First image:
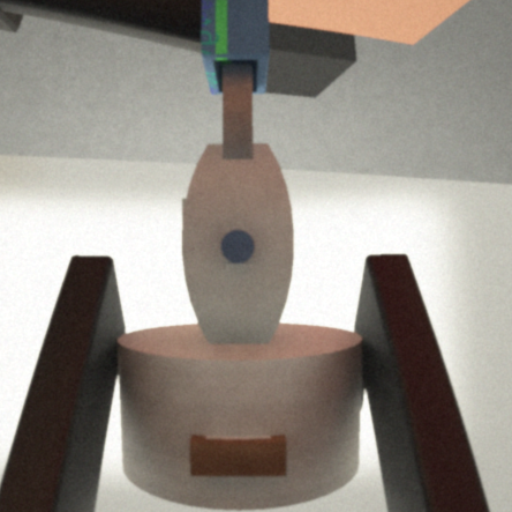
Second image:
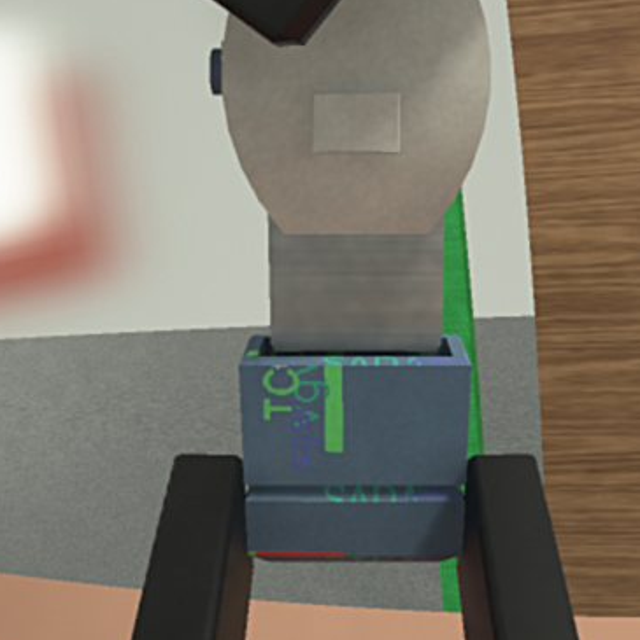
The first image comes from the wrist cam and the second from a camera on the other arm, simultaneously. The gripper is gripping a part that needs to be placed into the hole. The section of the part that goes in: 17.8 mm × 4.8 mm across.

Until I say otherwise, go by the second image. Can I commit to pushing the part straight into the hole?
Yes. It's lined up and straight, so guide it straight in.

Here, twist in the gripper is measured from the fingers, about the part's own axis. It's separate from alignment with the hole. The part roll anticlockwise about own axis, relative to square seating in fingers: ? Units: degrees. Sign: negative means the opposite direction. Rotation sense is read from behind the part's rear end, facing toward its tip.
1
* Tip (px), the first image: [238, 78]
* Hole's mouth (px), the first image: [236, 77]
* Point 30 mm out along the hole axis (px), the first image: [238, 250]
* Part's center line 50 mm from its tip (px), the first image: [240, 368]
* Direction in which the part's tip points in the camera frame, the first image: [-0.01, -1.00, 0.08]
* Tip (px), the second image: [356, 344]
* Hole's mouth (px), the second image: [355, 346]
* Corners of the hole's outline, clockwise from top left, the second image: [263, 337], [446, 337], [453, 356], [256, 356]
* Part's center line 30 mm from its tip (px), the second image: [356, 61]
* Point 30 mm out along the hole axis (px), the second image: [355, 62]
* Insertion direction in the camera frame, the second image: [0.00, 0.95, 0.31]
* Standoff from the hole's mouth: 0.0 cm
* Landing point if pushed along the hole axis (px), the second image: [356, 346]
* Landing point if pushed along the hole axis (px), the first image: [238, 77]
